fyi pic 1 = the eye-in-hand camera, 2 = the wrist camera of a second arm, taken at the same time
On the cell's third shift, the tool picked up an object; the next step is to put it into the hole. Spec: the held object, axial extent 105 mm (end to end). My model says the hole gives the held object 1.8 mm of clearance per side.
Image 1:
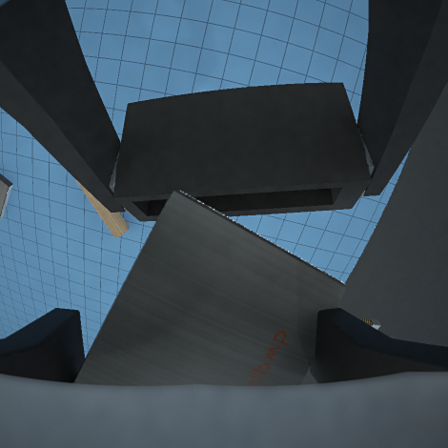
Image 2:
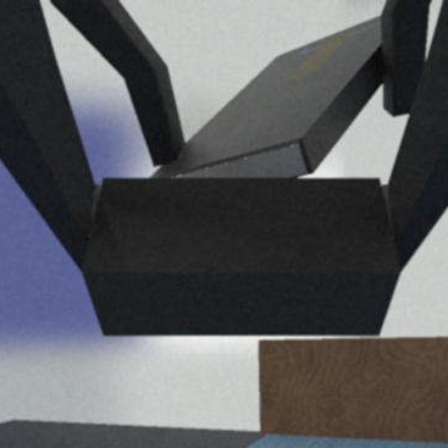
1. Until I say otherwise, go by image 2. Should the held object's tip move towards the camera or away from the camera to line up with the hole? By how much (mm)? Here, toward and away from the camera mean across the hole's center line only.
1.2 mm away

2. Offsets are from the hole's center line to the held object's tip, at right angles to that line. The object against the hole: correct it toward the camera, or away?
away

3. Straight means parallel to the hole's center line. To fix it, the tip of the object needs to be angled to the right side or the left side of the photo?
It needs to be angled to the right side.

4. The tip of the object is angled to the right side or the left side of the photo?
It is angled to the left side.

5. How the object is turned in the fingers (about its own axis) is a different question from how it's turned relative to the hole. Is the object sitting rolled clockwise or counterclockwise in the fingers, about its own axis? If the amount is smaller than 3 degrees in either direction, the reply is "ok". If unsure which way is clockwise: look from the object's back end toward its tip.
Clockwise

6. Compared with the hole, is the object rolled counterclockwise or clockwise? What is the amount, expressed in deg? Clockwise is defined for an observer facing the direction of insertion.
27.1 degrees clockwise

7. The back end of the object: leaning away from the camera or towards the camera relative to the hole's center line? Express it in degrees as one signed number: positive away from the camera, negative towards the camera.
1.2
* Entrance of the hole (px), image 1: (236, 203)
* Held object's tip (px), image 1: (265, 241)
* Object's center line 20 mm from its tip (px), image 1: (235, 304)
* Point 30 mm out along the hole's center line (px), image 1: (239, 301)
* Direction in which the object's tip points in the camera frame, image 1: [0.45, -0.87, 0.21]
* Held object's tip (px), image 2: (220, 179)
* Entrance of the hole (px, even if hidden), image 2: (247, 210)
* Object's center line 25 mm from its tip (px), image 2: (256, 139)
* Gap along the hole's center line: 13.2 mm
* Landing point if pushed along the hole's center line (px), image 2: (219, 206)
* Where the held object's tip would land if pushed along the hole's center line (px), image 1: (262, 199)

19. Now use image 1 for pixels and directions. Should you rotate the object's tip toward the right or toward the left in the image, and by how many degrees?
Toward the left, 27.2°

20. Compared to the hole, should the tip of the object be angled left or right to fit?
Left.

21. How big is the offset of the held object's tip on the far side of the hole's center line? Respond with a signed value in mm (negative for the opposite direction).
-1.6
